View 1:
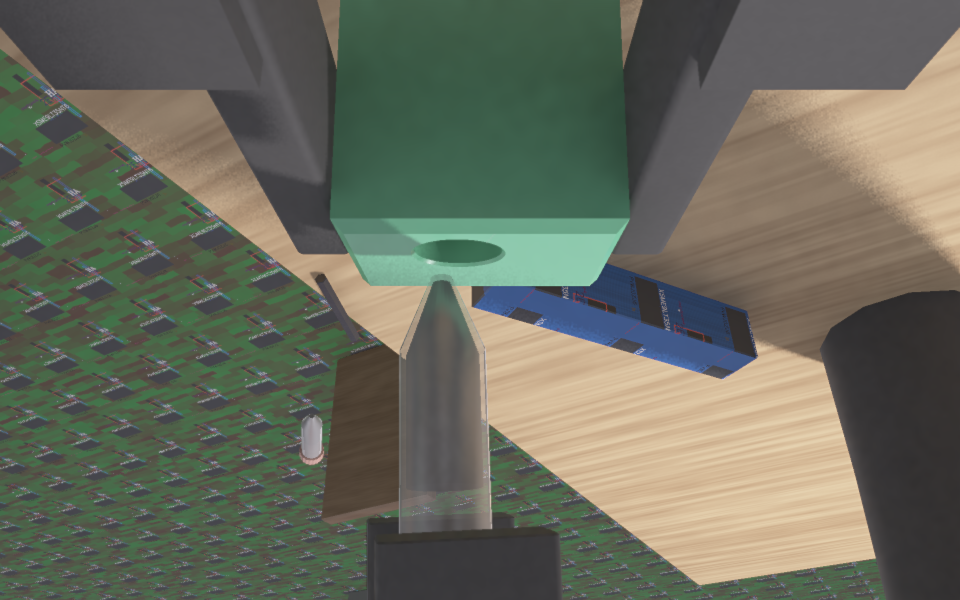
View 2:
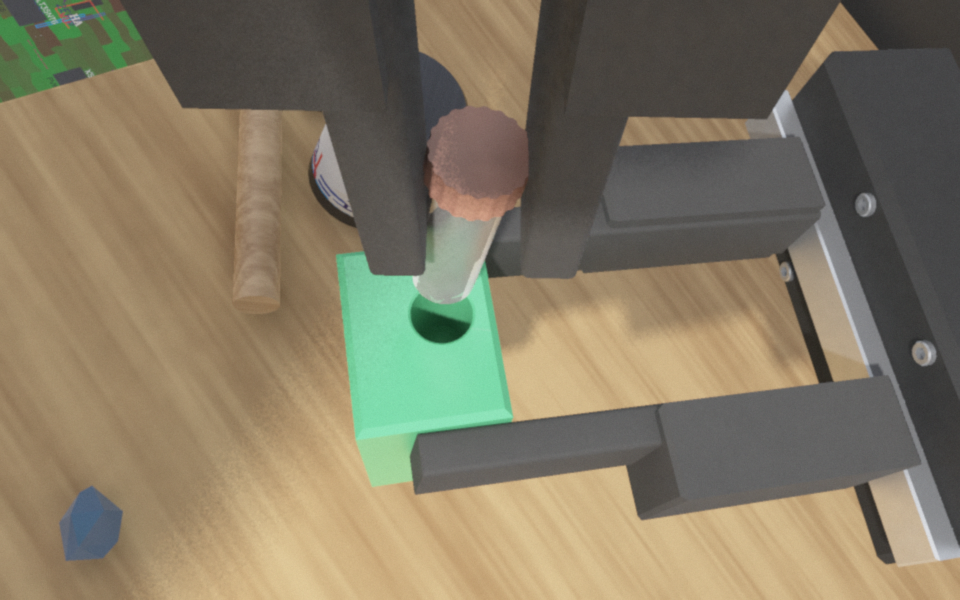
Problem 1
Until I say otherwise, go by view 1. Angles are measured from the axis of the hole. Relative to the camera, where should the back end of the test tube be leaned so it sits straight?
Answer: Away from the camera

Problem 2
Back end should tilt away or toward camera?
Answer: away

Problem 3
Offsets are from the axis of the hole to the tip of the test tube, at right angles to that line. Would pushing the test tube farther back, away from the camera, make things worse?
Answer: Yes

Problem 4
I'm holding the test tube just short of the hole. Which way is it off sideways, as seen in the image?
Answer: Left.

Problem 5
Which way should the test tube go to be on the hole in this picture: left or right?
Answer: right

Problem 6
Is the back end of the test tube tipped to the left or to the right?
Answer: right

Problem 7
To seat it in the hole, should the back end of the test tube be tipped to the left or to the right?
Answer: left
